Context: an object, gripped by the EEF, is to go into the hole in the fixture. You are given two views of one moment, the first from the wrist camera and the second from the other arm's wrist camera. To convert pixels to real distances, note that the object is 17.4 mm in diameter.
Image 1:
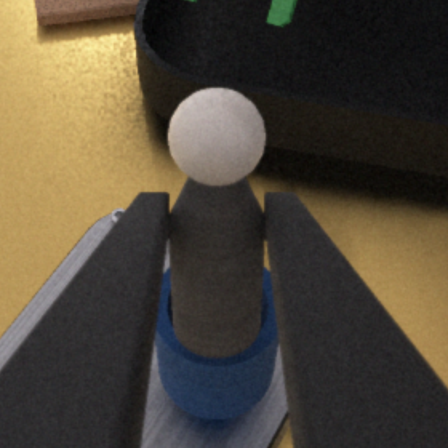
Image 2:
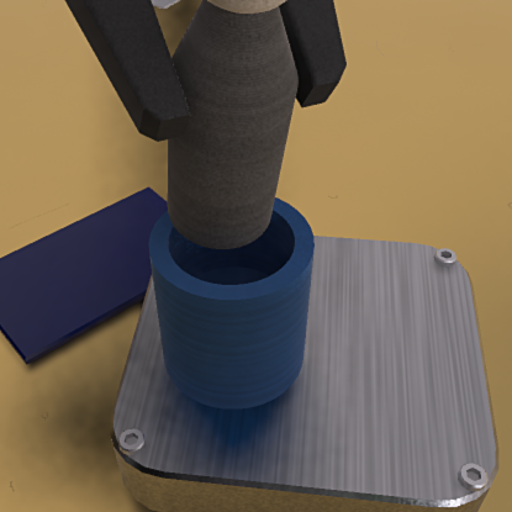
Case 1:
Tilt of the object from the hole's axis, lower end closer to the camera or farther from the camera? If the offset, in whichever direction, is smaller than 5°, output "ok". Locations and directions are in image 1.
closer

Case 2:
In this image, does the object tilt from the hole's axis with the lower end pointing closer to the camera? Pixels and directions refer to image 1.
yes

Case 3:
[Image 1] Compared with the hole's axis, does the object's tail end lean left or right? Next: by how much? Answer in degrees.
1° left

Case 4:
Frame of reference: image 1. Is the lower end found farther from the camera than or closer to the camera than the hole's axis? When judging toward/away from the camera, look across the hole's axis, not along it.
closer

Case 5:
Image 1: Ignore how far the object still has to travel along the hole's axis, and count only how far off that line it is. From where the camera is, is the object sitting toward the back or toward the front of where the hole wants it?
front
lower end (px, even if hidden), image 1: [216, 324]
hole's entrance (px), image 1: [217, 304]
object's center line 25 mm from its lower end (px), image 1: [216, 234]
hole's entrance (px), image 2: [231, 240]
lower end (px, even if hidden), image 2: [219, 209]
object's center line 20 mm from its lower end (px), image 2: [229, 119]
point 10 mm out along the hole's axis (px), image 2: [230, 191]
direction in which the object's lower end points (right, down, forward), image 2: [-0.08, 0.53, 0.84]
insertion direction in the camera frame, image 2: [0.01, 0.69, 0.72]
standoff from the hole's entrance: 2.3 mm
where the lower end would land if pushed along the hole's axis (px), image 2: [220, 219]
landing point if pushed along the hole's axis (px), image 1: [216, 329]

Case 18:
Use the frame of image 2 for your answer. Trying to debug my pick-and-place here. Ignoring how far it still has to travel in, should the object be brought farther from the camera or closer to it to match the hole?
Closer

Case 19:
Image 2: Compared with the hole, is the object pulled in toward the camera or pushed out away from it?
Pushed out
